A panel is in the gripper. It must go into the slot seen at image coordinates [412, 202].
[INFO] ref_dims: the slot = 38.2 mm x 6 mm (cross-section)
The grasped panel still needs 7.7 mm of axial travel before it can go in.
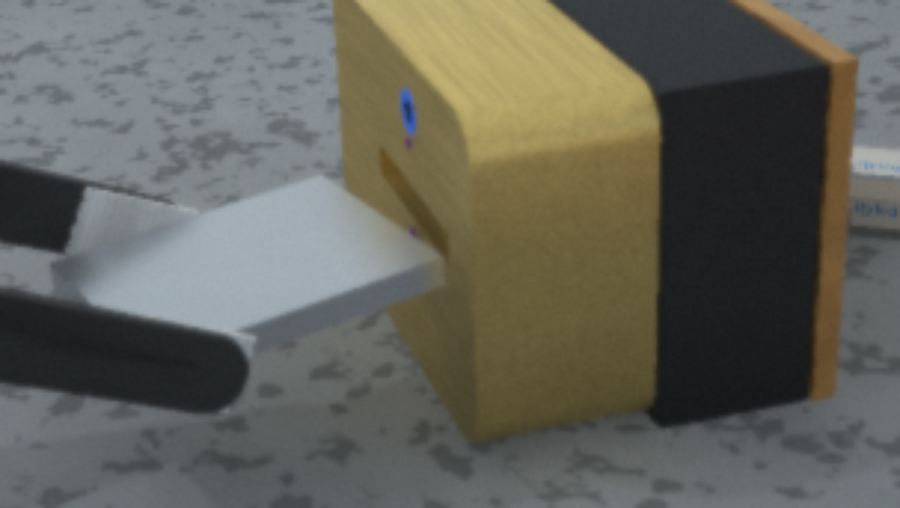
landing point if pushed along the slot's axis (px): [425, 219]

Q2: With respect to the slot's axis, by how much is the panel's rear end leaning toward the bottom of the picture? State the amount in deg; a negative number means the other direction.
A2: +8

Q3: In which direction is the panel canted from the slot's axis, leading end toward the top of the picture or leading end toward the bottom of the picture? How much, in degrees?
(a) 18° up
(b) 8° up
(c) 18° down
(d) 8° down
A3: b

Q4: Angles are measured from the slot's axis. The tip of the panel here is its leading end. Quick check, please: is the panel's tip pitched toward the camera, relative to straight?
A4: No

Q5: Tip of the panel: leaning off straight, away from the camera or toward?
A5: Away

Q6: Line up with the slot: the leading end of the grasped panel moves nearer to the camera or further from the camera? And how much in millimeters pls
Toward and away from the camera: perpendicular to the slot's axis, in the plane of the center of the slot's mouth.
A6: further, 6.4 mm

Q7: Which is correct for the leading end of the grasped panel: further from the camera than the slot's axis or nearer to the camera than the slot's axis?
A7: nearer

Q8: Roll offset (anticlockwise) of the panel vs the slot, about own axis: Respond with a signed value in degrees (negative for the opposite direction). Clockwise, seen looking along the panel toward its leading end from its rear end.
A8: -1
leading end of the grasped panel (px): [381, 226]

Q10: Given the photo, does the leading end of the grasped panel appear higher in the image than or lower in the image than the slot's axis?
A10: lower

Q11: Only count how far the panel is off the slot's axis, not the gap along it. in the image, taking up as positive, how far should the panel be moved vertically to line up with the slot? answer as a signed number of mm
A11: +3.2 mm
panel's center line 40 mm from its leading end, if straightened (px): [145, 267]
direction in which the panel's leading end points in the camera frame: [0.88, -0.27, 0.38]
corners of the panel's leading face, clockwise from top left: [322, 174], [444, 256], [445, 285], [324, 200]
